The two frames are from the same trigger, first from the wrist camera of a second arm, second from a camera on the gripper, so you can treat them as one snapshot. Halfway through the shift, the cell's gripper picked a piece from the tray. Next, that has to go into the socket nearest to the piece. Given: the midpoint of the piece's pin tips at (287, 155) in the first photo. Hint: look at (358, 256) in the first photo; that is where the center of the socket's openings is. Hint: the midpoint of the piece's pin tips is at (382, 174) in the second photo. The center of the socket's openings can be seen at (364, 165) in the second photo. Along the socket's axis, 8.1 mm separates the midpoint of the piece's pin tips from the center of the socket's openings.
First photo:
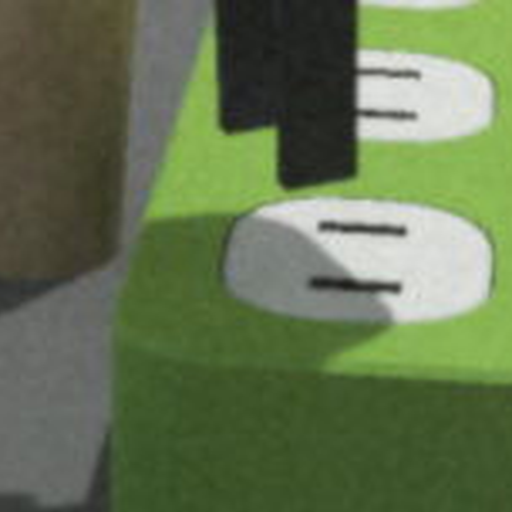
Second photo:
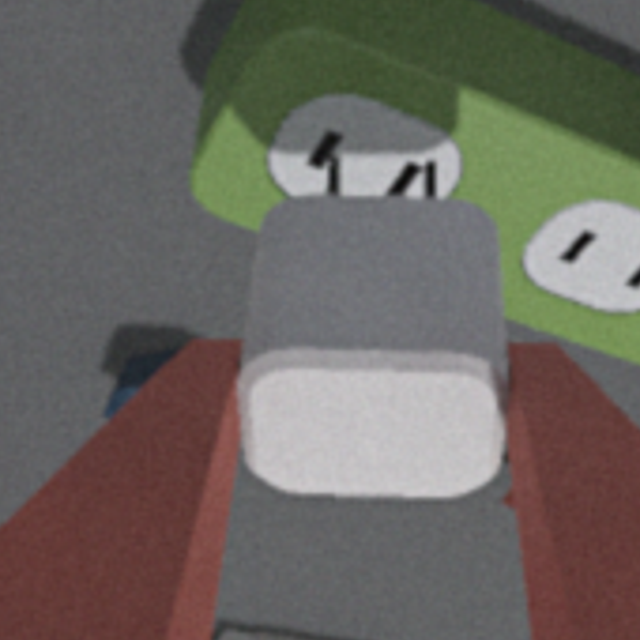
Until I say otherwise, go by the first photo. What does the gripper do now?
Tilt the piece's rear end 3.0° to the right and 3.0° away from the viewer, pivoting on its tip. Twist it 26.5° clockwise, as seen from its rear end. Shift the piece 6 mm to the right. Then guide it straight in.
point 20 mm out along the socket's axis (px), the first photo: (371, 8)
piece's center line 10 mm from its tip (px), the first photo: (284, 31)
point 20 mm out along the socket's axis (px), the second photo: (363, 268)
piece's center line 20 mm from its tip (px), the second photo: (378, 276)
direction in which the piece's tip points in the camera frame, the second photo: [0.02, -0.70, 0.71]
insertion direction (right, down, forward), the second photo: [-0.01, -0.75, 0.66]
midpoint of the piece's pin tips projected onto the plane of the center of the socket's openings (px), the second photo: (382, 135)
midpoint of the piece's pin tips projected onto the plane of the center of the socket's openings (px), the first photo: (283, 253)
